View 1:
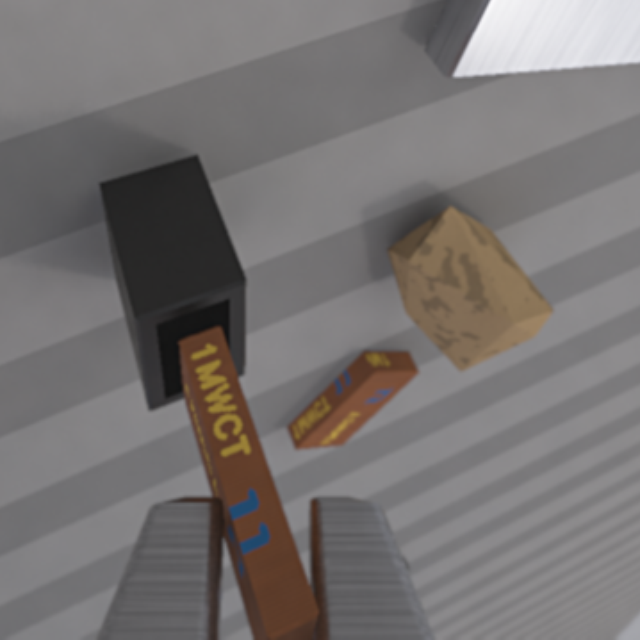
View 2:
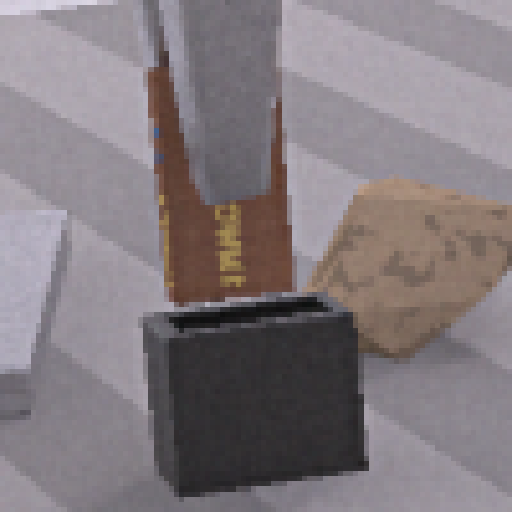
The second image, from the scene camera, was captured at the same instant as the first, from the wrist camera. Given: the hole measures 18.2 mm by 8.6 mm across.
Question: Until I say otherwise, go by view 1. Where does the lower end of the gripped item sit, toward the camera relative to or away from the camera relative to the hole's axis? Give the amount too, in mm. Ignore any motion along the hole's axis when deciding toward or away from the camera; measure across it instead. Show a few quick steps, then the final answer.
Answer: View 1: tip at (201, 363), hole at (195, 351)
View 2: tip at (231, 295), hole at (247, 313)
Let g be the gap along the axis, d the offset away from view 1's camera, and s the offset to the right in view 1
s ≈ 0.2 mm
In view 1 it looks 1.4 mm out along the axis: 0.9 g + 0.43 d = 1.4
In view 2 it looks -1.7 mm across the axis (right is positive): 0.94 d - 0.33 s = -1.7
Solving: g = 2.4 mm, d = -1.7 mm
Answer: toward, 1.7 mm
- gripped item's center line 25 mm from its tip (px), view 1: (282, 621)
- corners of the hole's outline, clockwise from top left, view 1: (155, 324), (229, 298), (230, 374), (165, 399)
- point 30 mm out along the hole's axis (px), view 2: (225, 58)
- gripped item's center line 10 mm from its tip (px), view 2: (223, 211)
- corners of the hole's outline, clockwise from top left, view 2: (163, 316), (314, 295), (332, 311), (179, 332)
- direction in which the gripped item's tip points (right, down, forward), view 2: [0.07, 0.96, 0.29]
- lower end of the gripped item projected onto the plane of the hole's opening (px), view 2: (232, 315)
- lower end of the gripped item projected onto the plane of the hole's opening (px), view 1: (195, 343)
